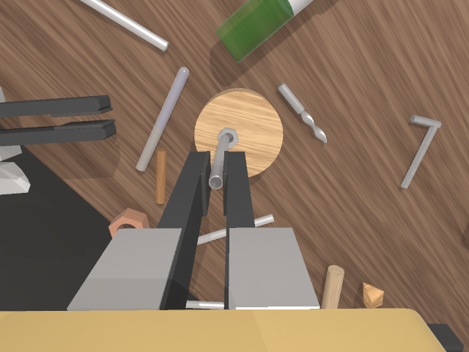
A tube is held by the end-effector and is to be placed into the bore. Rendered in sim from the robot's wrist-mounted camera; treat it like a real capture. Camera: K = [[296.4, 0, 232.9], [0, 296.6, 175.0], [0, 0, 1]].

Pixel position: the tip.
(224, 139)

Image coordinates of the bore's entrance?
(228, 138)

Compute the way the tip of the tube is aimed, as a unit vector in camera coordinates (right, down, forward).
[0.02, -0.37, 0.93]

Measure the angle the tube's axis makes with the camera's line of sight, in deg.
15.3 degrees

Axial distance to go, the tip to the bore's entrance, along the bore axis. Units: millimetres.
Hard to tell when looking along the axis: about 0 to 23 mm. A side view would settle it.

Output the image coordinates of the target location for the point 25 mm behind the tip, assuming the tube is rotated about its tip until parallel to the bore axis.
(223, 148)

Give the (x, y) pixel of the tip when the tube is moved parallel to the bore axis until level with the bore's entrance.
(224, 138)

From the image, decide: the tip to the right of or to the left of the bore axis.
Left

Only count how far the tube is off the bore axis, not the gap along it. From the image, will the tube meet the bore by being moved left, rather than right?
No

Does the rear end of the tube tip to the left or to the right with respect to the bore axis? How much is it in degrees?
Left, 1.8 degrees

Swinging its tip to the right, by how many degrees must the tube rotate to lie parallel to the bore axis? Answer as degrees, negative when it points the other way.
-1.8

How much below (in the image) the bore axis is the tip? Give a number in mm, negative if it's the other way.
-0.1

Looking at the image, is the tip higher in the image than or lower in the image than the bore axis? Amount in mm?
Higher, 0.1 mm
